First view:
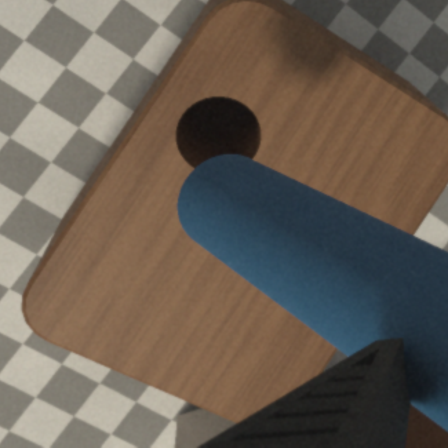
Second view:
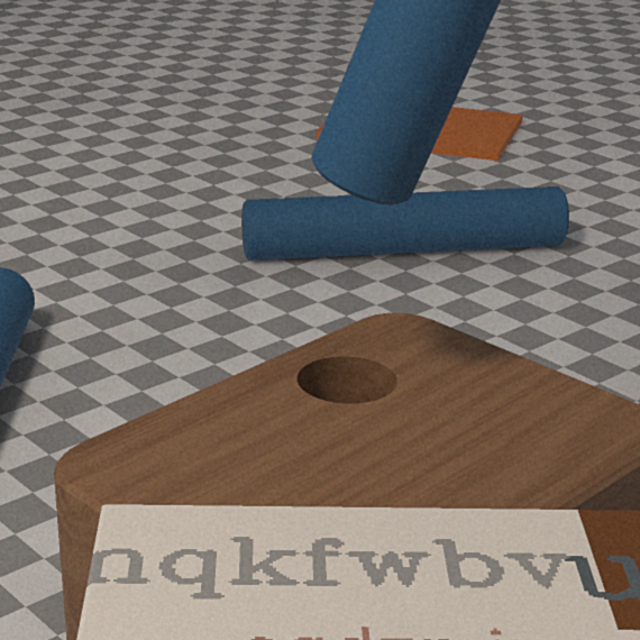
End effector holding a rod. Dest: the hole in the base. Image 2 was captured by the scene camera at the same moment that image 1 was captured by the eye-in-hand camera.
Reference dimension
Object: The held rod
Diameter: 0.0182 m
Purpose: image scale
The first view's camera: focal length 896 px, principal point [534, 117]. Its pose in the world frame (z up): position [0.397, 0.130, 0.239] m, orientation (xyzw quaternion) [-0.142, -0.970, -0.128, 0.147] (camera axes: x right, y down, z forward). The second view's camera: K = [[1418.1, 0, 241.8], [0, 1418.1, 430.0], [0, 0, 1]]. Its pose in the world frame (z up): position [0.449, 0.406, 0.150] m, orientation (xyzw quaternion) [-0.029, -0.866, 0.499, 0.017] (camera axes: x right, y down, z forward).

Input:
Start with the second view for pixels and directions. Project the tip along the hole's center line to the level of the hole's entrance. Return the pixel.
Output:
[350, 388]
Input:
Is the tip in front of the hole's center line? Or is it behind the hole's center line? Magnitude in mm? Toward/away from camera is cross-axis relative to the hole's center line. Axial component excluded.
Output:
in front, 3 mm
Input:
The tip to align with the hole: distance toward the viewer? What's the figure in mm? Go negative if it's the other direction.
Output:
-3
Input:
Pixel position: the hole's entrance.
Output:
[346, 379]
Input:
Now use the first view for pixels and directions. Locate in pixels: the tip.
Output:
[225, 200]
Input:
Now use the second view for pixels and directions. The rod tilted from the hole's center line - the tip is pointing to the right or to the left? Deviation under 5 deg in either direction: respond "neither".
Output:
left
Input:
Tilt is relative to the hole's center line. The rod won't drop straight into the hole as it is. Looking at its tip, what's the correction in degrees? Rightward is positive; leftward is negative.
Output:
+20.0°
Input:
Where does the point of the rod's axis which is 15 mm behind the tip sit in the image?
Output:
[394, 98]
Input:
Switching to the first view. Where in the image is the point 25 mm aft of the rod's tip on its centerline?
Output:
[278, 232]
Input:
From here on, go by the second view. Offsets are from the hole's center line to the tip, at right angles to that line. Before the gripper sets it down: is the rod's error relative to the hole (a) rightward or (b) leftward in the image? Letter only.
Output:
a
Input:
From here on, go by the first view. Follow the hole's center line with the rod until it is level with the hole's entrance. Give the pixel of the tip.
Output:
[224, 149]
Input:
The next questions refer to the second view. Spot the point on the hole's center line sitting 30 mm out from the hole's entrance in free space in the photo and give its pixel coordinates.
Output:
[353, 227]
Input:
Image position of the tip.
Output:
[359, 180]
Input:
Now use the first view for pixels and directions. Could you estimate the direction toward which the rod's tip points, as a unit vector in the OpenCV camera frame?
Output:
[-0.62, -0.14, 0.77]
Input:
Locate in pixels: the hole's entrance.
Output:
[219, 136]
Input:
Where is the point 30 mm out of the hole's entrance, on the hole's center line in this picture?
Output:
[218, 170]
